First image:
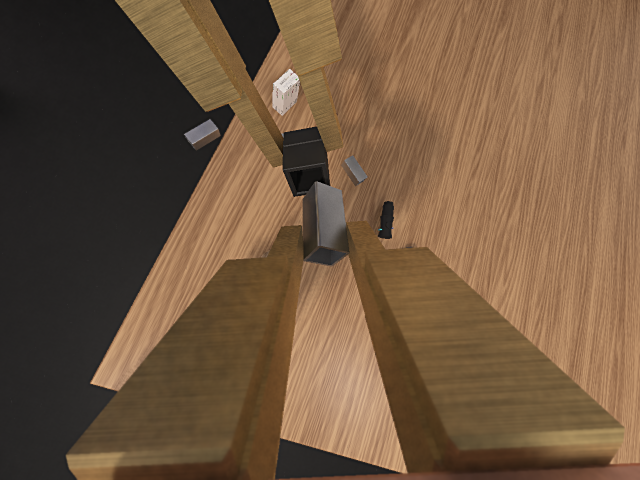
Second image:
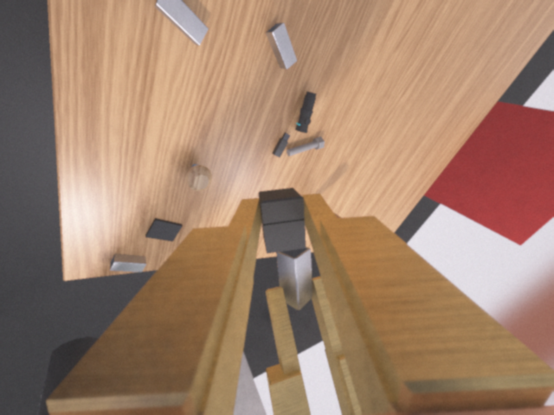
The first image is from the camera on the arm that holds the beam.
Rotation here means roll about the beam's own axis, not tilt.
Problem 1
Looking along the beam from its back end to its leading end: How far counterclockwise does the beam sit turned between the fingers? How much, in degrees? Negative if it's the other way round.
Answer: -32
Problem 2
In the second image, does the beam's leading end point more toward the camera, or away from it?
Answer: Toward
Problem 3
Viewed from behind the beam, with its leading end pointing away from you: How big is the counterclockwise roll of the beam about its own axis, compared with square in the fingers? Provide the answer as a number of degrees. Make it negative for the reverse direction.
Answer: -32
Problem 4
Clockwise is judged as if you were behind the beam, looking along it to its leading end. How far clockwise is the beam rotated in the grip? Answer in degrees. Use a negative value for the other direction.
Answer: 32
